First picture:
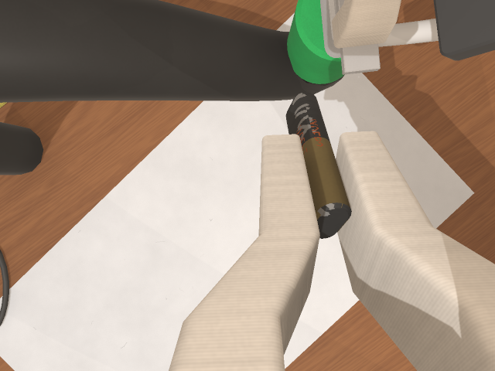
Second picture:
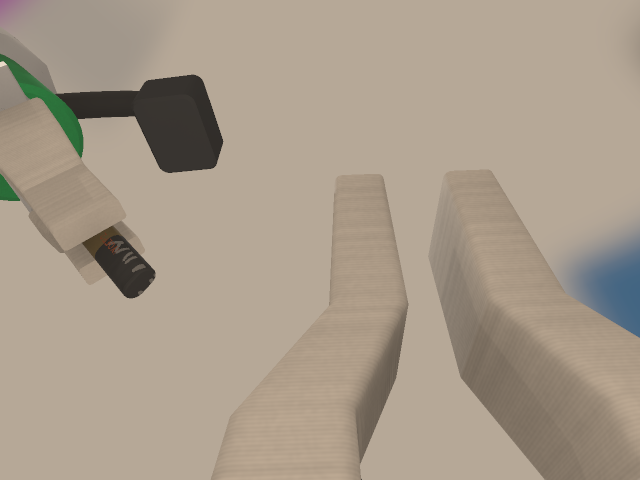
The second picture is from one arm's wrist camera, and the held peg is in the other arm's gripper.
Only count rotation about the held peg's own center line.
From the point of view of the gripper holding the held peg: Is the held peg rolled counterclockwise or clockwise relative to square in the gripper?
clockwise
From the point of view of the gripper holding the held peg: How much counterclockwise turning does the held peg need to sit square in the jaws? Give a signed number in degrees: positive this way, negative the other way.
22
